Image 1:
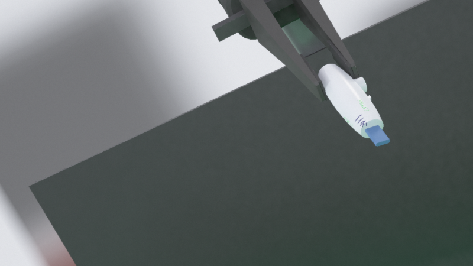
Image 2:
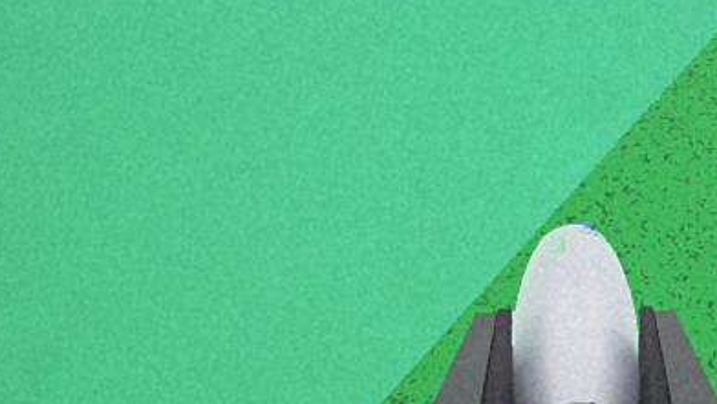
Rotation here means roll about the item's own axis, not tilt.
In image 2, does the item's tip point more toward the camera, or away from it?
away
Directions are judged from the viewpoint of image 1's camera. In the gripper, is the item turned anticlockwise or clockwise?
clockwise
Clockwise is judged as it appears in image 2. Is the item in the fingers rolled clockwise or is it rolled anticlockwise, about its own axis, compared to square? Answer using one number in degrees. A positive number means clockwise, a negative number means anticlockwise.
-14
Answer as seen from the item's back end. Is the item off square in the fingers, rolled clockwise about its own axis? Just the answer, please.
no
